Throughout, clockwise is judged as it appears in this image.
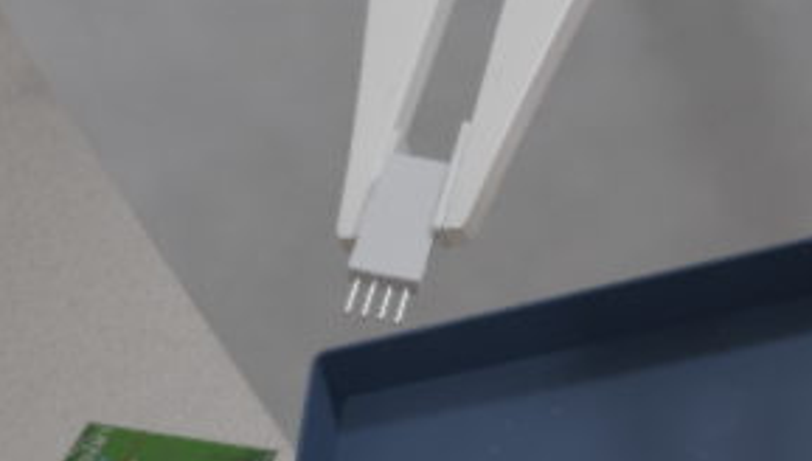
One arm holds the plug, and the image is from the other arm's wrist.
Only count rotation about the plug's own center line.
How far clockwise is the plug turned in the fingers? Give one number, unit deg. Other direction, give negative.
+22
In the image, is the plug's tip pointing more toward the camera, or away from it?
toward
